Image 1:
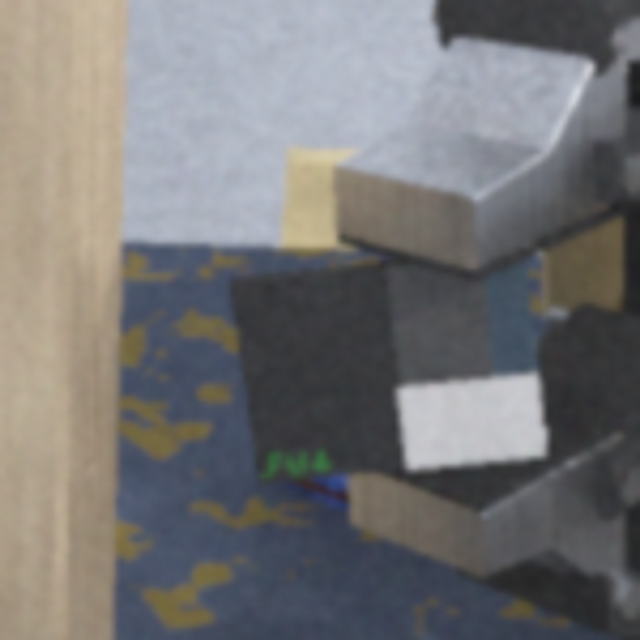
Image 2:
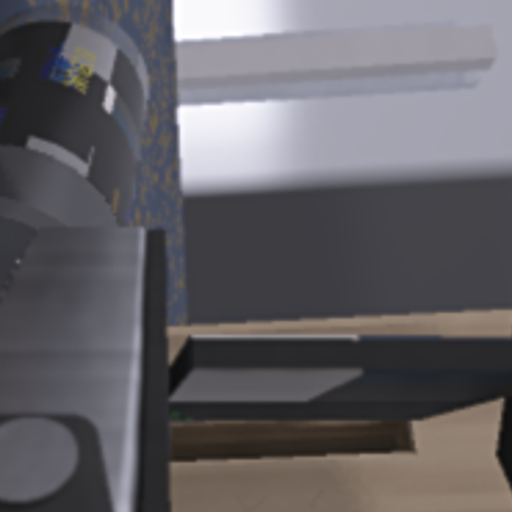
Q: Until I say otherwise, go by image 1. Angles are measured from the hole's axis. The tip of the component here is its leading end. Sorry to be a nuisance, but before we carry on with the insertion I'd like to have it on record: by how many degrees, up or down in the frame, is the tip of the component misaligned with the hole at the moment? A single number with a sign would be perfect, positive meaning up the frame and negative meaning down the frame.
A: -12°
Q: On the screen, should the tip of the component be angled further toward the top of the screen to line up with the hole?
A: Yes
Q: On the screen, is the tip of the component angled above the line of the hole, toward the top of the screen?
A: No
